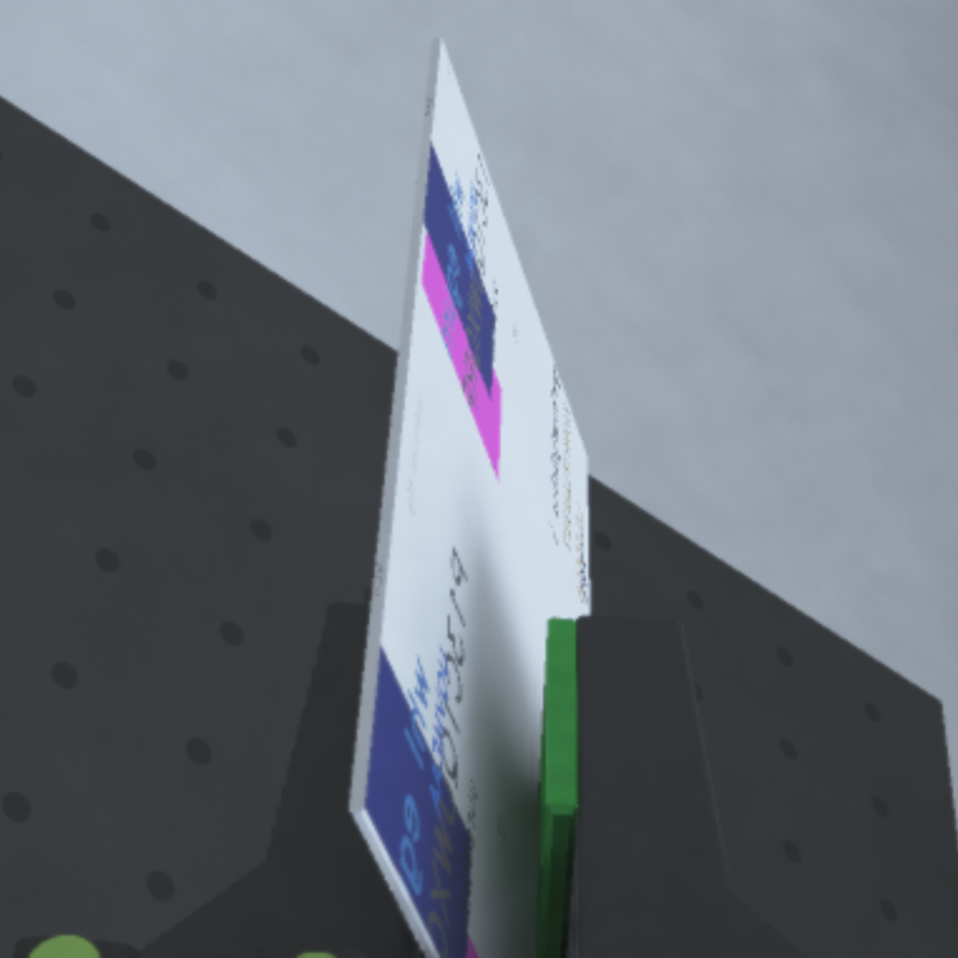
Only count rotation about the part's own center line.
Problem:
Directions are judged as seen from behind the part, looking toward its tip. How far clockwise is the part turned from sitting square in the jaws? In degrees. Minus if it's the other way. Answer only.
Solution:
-17
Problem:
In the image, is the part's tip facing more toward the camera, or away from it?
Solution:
away
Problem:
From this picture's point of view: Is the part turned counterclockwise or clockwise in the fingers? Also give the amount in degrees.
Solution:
17° counterclockwise
